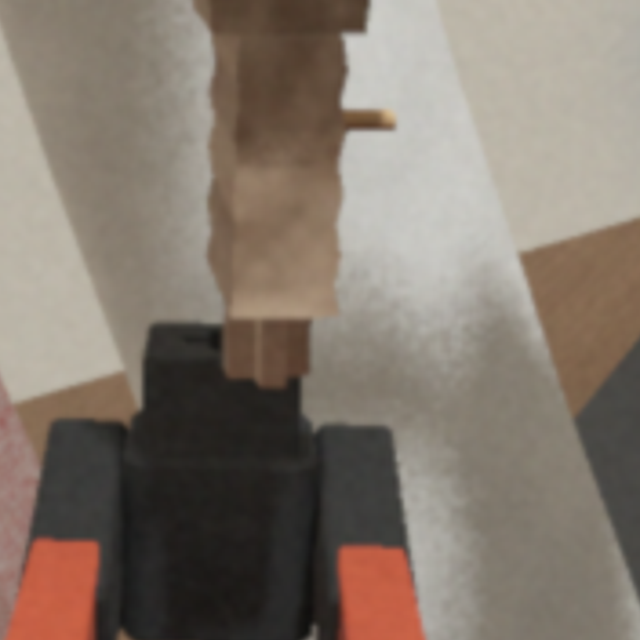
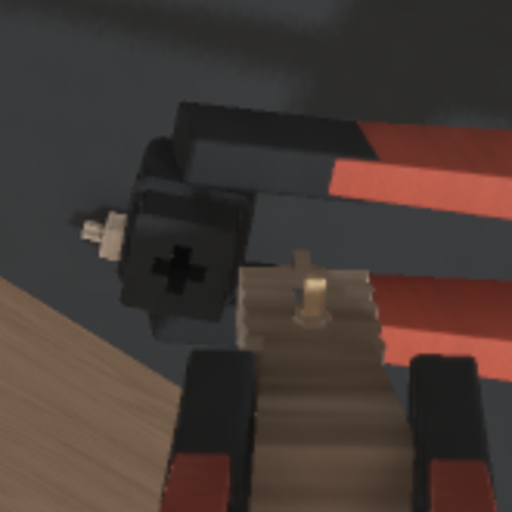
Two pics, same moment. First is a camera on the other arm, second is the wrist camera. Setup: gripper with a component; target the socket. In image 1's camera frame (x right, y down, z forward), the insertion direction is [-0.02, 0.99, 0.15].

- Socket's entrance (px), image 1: (222,340)
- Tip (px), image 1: (266,372)
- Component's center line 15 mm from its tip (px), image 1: (272,182)
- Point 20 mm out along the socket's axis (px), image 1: (227,104)
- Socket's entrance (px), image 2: (178,270)
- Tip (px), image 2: (298,272)
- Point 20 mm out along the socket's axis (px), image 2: (160,346)
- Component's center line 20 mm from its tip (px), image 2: (309,351)
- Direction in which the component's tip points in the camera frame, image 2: [-0.10, -0.33, 0.94]
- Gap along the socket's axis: 1.2 mm
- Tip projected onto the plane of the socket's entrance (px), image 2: (299,268)
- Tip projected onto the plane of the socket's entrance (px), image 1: (266,388)
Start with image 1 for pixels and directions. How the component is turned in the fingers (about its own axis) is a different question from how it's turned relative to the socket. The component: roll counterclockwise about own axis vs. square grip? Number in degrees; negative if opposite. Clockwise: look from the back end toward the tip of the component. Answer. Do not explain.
-3
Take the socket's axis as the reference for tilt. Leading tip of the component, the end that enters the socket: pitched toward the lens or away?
Away
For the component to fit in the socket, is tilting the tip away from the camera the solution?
No
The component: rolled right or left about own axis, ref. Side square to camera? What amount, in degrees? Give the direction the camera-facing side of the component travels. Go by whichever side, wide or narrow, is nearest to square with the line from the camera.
Right, 9 degrees
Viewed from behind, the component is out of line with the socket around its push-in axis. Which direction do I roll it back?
Clockwise
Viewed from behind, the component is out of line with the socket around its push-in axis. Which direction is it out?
Counterclockwise
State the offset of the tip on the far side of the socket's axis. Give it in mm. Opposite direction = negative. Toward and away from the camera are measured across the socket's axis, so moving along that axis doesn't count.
-14.6
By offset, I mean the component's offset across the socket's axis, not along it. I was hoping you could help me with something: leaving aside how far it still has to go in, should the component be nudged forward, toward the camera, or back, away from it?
back
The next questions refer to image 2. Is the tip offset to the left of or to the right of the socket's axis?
Right
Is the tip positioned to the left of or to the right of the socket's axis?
Right
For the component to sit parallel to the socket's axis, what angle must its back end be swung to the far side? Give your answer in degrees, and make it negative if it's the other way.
0
